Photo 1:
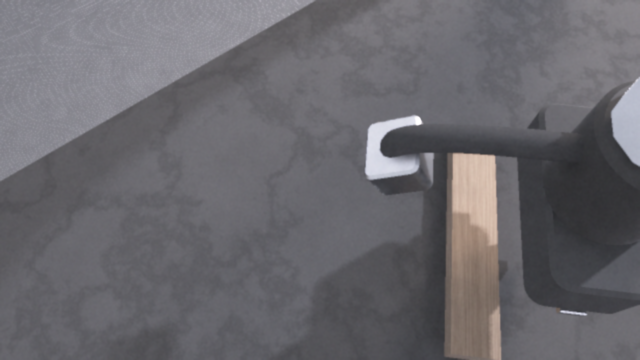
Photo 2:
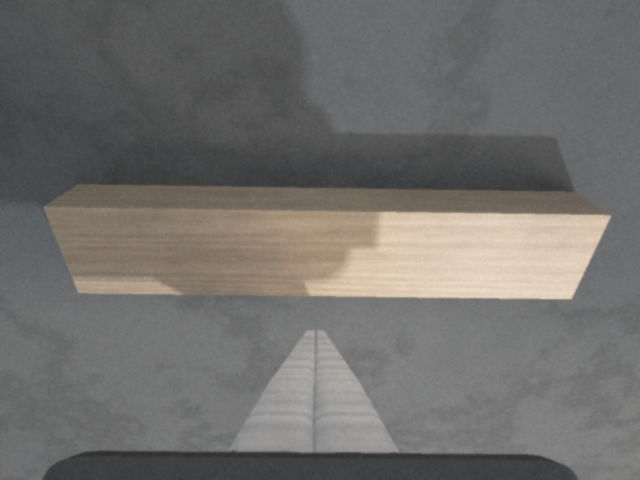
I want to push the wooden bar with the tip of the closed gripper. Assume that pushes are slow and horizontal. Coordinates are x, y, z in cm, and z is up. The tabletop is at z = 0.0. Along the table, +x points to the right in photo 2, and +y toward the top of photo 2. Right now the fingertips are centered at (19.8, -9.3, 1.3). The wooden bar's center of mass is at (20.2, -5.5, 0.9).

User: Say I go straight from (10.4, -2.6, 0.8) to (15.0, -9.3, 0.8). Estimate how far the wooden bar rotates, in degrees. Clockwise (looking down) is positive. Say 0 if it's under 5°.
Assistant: -27
